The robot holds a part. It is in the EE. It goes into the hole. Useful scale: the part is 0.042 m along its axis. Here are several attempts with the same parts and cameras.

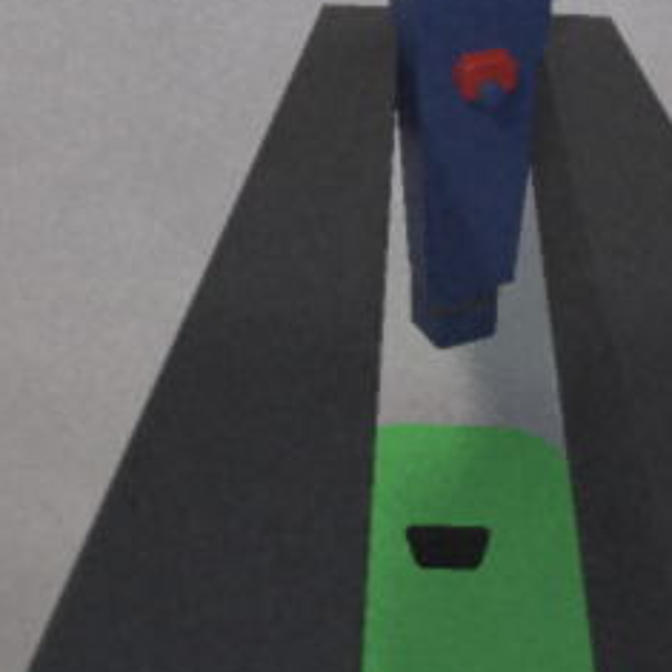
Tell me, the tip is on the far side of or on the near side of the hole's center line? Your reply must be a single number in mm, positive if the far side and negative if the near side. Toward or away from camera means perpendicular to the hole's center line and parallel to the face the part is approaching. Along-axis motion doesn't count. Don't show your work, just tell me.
-2

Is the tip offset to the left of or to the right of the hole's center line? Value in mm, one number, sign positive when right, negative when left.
0

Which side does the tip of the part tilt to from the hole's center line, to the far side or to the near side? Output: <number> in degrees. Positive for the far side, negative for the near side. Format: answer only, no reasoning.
8.9

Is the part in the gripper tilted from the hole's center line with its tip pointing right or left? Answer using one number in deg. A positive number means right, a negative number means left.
1.7

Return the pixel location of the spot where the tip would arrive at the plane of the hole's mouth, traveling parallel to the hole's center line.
(442, 564)

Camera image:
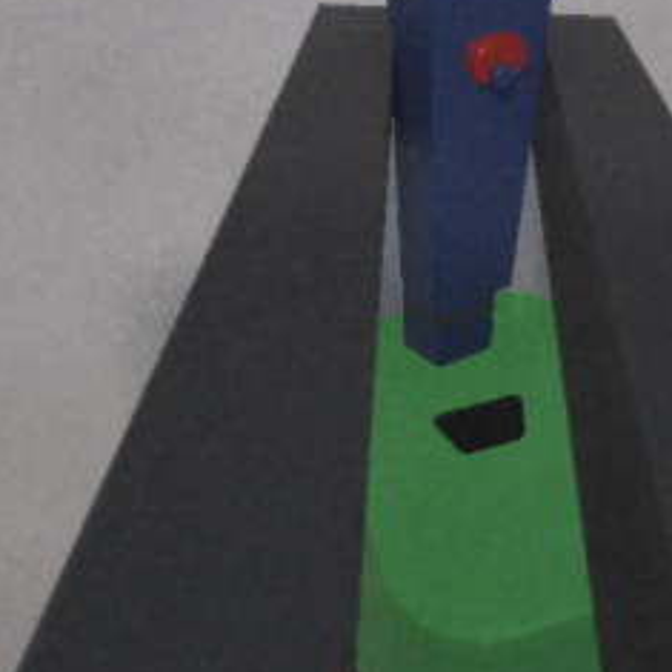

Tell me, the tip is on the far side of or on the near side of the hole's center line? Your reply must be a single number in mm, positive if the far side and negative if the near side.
-2

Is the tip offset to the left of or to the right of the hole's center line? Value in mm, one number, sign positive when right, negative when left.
-3

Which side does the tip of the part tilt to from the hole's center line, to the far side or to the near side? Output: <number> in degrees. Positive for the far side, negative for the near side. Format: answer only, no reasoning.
-1.1

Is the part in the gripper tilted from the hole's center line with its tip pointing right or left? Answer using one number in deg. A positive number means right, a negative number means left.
-2.6

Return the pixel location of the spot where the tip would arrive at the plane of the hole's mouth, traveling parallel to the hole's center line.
(454, 438)

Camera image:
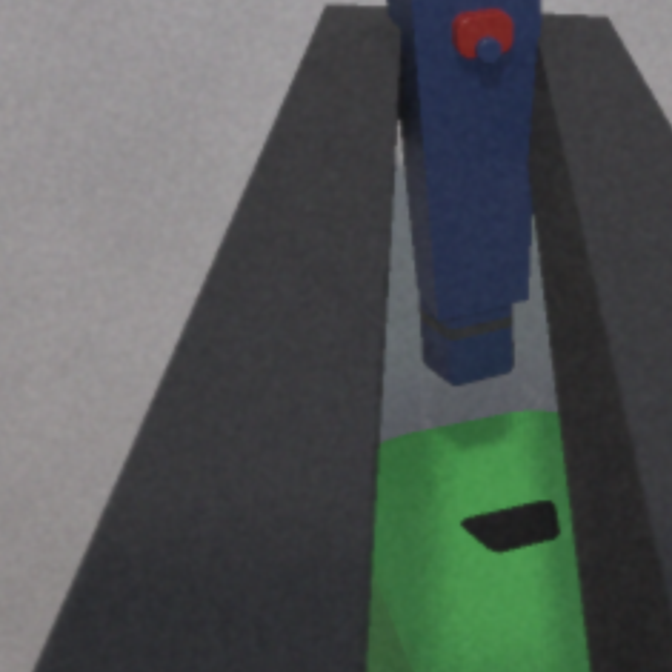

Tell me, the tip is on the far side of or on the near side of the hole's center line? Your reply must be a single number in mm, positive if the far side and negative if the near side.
-1

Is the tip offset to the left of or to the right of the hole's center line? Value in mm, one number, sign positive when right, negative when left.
-3

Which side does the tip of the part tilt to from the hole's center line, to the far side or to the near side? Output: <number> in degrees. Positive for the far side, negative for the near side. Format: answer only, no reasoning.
5.1

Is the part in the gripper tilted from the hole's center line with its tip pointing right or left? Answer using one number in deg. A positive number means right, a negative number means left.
1.0

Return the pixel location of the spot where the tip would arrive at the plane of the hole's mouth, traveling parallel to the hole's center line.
(476, 534)

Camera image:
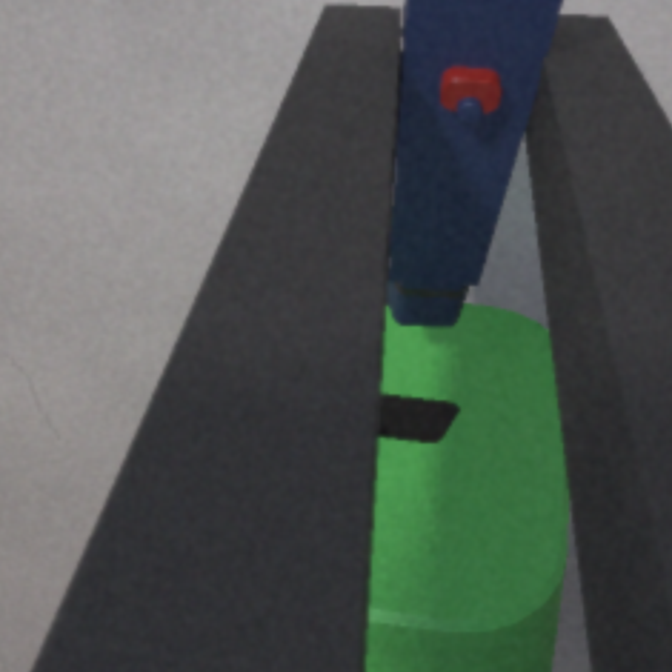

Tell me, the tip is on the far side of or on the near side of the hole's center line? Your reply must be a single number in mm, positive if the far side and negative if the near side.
6

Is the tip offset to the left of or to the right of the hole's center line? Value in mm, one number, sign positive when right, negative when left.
1

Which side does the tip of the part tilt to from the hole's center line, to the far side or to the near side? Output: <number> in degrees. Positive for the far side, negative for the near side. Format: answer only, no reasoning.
14.3

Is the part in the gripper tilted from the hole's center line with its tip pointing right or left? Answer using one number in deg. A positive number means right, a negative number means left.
-4.1

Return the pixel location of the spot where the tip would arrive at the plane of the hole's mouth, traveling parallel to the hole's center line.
(421, 369)

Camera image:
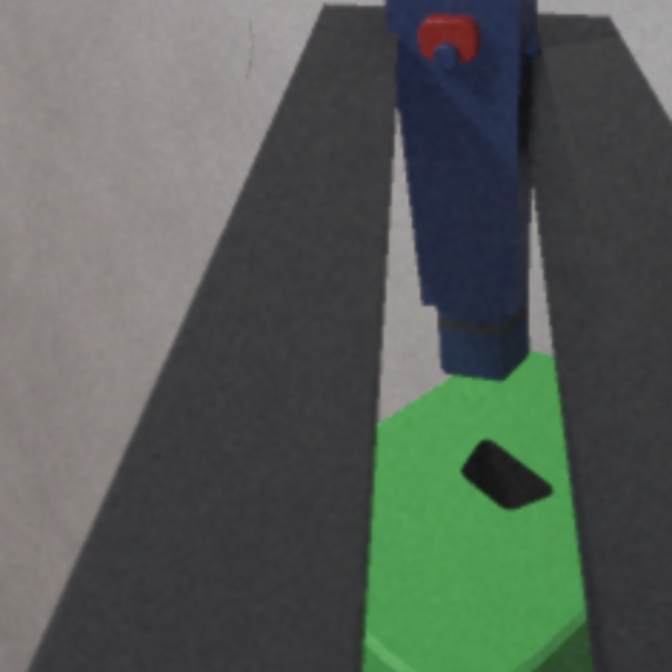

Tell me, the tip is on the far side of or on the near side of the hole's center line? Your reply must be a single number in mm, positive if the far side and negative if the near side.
-3

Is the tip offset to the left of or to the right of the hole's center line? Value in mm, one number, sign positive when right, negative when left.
-3

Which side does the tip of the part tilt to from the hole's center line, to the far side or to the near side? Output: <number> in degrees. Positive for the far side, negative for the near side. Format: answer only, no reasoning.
-4.4

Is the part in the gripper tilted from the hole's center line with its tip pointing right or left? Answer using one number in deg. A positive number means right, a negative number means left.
6.1

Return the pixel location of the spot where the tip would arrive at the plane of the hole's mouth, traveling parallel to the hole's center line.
(468, 503)

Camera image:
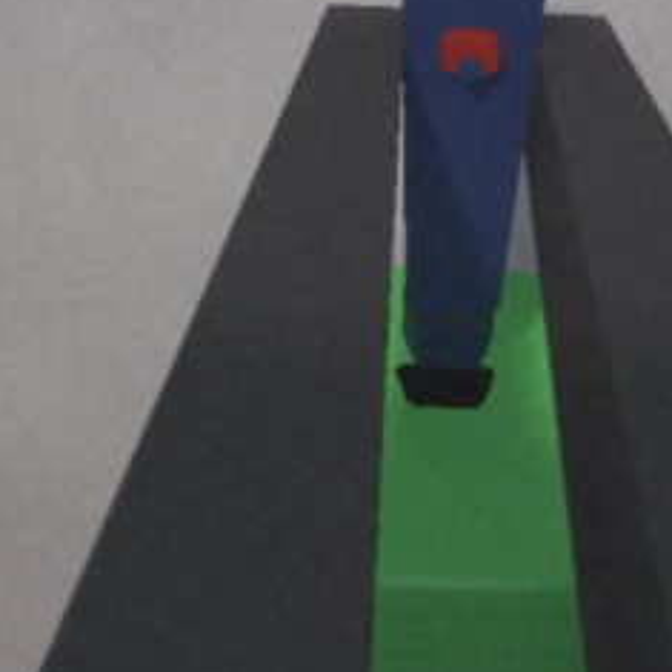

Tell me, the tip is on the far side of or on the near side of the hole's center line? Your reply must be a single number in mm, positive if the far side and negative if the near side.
0

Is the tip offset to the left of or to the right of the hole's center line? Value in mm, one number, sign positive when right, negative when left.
0

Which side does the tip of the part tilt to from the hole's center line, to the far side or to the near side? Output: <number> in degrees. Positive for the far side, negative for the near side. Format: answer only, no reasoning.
0.0

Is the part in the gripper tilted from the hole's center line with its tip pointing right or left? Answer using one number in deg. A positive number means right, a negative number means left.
0.0

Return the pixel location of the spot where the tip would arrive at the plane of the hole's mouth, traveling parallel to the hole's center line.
(445, 385)

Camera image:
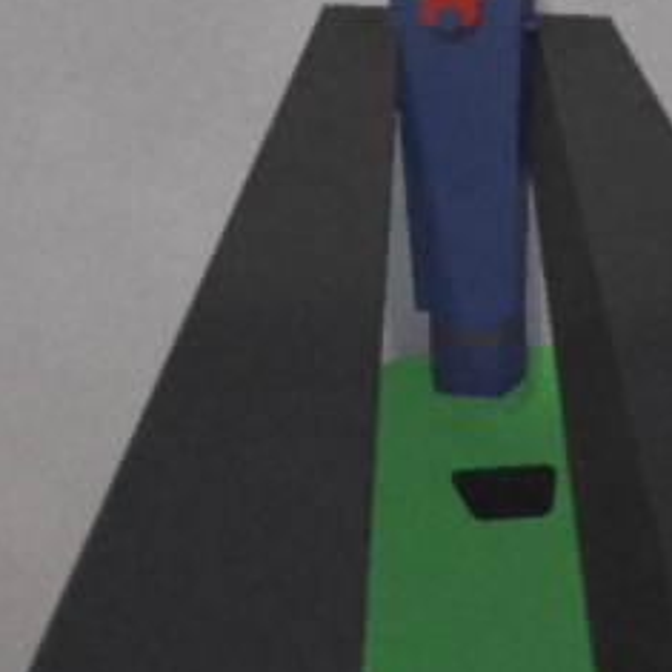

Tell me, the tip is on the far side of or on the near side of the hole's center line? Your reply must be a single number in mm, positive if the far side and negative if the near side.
1

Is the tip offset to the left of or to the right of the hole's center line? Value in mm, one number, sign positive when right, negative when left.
-3

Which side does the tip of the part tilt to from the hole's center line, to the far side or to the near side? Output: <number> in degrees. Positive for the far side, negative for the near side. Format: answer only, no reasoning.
-17.9

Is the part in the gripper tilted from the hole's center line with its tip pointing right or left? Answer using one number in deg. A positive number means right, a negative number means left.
6.2

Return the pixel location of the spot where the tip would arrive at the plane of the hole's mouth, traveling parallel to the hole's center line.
(466, 472)

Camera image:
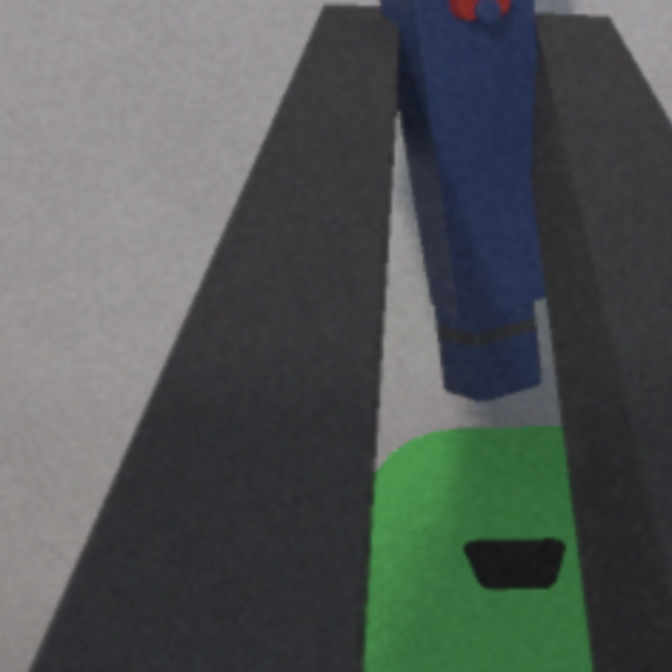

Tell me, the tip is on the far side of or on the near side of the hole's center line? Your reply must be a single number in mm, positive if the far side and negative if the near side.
-2

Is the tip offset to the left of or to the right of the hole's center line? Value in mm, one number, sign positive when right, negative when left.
-1

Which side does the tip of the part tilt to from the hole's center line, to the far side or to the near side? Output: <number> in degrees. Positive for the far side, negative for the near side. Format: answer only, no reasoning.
-16.8

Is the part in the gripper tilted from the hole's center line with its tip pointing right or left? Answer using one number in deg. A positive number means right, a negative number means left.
6.7

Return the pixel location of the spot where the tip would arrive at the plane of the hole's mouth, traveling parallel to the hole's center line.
(499, 582)
